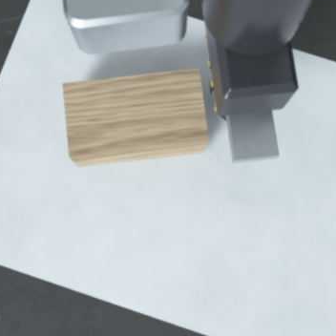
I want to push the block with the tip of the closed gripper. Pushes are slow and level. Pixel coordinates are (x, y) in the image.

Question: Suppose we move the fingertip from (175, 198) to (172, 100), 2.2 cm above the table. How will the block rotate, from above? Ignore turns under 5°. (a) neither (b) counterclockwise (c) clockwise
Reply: b
